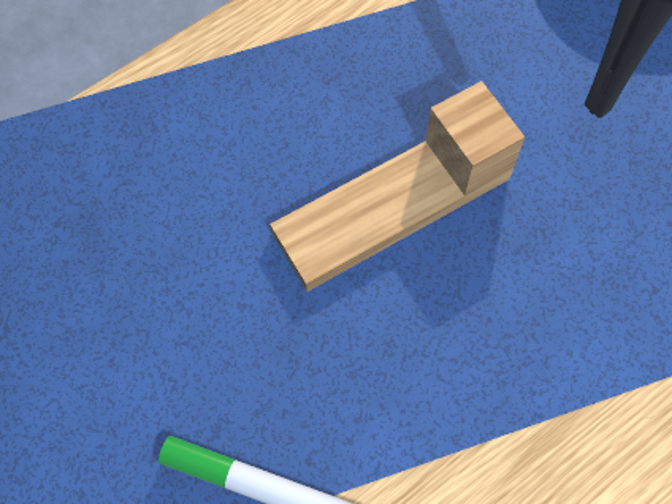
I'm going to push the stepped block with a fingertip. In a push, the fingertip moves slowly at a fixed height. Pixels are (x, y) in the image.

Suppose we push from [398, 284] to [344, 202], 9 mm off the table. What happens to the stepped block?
It slides, and turns clockwise by about 30° (seen from above).
